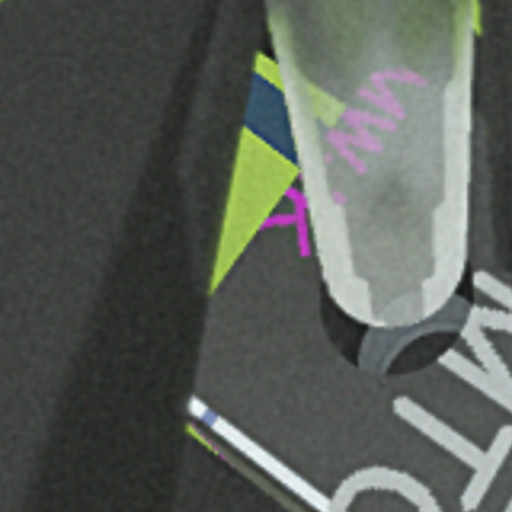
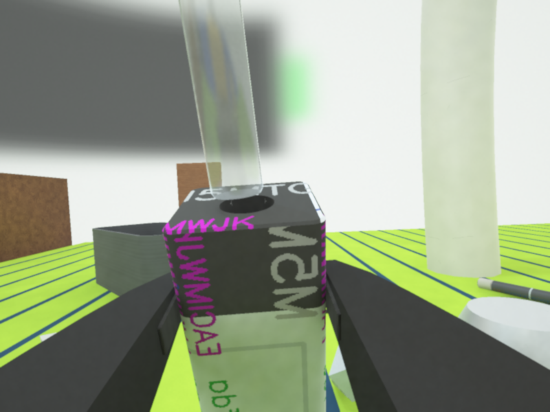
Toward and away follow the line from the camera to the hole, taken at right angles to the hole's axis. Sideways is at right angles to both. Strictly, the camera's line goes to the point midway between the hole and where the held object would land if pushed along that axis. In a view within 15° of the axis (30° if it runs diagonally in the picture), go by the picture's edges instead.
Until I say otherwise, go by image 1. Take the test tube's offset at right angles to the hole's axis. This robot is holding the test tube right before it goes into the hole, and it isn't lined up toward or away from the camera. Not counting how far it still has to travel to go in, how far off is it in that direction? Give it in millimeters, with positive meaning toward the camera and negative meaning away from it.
-1.7 mm
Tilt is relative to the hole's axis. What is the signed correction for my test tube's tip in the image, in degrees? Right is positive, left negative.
5°
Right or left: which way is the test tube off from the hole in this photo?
It's off to the right.
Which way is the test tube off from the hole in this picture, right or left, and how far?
Right, 0.8 mm
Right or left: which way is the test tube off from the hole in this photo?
It's off to the right.
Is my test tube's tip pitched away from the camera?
Yes.
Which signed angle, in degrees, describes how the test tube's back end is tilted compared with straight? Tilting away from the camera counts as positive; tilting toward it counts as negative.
-4°
